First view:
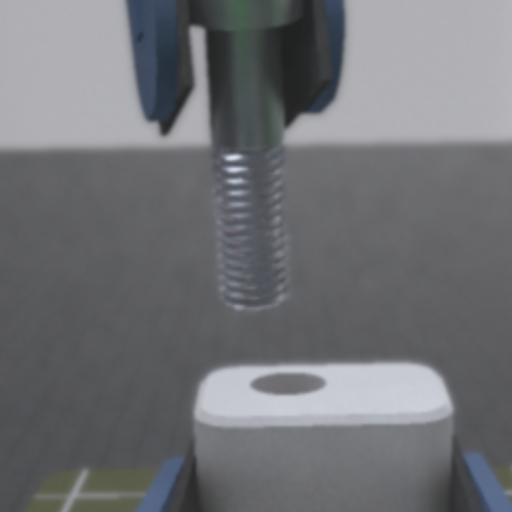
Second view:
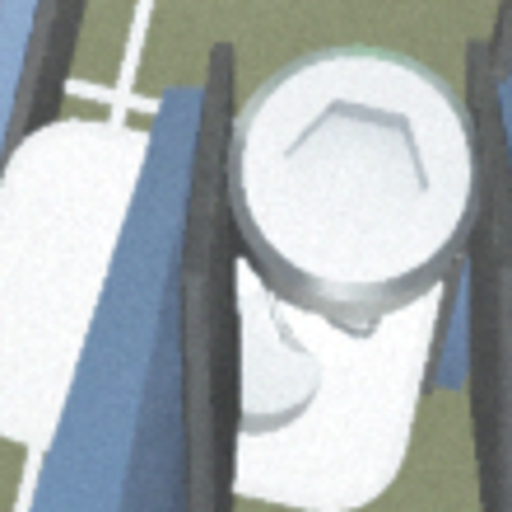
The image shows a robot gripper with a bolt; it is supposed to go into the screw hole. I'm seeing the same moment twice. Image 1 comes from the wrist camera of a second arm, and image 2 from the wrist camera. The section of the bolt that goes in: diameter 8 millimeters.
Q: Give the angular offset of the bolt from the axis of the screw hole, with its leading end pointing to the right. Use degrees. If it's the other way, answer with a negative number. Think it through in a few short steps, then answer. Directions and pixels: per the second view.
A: Leading end at (323,295)
30 mm back along its center line: (348,201)
If it were straight, that would be at (318,312)
The difference has a component of 29.9 px to the right
At about 19.91 px/mm, that's 29.9 / 19.91 = 1.5 mm
Its tail end leans asin(1.5 / 30) = 3° that way, so its leading end points to the left
Final answer: -3

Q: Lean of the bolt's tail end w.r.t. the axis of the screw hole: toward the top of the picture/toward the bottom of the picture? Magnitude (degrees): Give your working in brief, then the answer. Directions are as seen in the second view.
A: Leading end at (323,295)
30 mm back along its center line: (348,201)
If it were straight, that would be at (318,312)
The difference has a component of 110.5 px toward the top of the picture
At about 20.18 px/mm, that's 110.5 / 20.18 = 5.5 mm
Its tail end leans asin(5.5 / 30) = 11° that way, so its leading end points toward the bottom of the picture
Final answer: Up, 11°

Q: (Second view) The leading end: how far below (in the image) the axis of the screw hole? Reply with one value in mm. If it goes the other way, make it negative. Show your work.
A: Leading end at (323,295), screw hole at (253,364)
Gap along the axis ≈ 11.7 mm
Pushed straight in, it lands at (325,289)
Its miss has a component of 74.2 px toward the top of the picture
Scale that way ≈ 15.89 px/mm
Offset = 74.2 / 15.89 = 4.7 mm
Final answer: -4.7

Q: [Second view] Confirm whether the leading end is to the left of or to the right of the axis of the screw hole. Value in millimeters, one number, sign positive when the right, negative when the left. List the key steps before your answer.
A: Leading end at (323,295), screw hole at (253,364)
Gap along the axis ≈ 11.7 mm
Pushed straight in, it lands at (325,289)
Its miss has a component of 71.7 px to the right
Scale that way ≈ 15.64 px/mm
Offset = 71.7 / 15.64 = 4.6 mm
Final answer: 4.6

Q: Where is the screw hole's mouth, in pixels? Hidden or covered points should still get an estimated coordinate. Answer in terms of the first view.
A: (288,383)

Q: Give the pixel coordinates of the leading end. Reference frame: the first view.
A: (255,298)

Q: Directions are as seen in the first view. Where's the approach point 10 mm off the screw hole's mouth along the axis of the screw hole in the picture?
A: (286,300)

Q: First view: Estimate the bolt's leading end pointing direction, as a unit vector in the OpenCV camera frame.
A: [0.03, 0.87, 0.49]

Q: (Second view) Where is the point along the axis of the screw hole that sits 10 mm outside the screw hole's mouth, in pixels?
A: (248,372)

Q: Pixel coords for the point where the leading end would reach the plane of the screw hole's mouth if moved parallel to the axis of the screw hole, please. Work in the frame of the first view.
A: (258,398)
